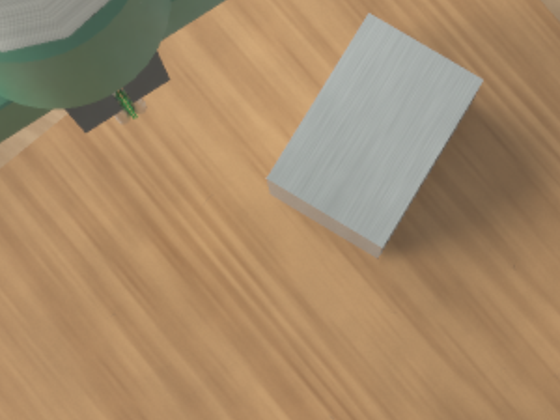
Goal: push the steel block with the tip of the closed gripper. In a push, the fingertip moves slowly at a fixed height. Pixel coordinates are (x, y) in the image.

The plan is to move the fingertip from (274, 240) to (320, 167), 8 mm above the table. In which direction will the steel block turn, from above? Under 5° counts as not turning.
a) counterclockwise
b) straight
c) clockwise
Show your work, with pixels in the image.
In the image, it goes mostly up.
The center of mass is at (373, 138). Projected to the push's height, it's at (372, 144).
The push's line passes left of the center of mass.
Pushing up, left of the center of mass, turns it clockwise.
Answer: c
